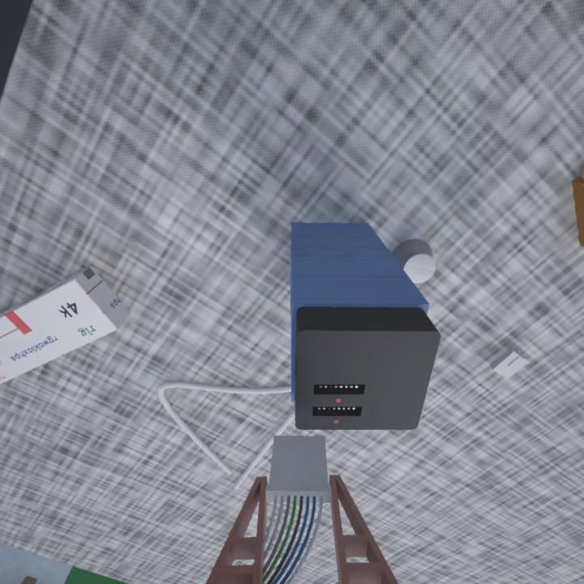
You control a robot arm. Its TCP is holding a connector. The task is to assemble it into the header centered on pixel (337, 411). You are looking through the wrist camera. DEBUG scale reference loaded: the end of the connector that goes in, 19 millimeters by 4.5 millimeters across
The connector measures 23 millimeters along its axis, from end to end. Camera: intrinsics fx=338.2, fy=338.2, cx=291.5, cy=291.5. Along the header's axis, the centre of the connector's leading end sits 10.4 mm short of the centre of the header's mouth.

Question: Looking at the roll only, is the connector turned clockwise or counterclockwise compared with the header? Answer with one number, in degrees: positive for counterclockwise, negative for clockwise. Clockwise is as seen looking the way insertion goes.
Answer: 2
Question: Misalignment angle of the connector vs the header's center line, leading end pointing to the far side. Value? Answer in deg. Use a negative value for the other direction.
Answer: 6
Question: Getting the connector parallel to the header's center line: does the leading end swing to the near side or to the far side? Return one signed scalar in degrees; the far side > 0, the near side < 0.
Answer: -6
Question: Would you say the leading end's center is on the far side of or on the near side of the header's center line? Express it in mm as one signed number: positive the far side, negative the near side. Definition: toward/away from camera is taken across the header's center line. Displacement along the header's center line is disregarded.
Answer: 2
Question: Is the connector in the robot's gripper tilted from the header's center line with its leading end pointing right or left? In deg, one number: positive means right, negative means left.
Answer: 2
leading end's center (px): (299, 439)
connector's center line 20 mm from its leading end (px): (298, 487)
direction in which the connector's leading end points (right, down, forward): [0.03, -0.37, 0.93]
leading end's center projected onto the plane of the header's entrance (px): (298, 418)
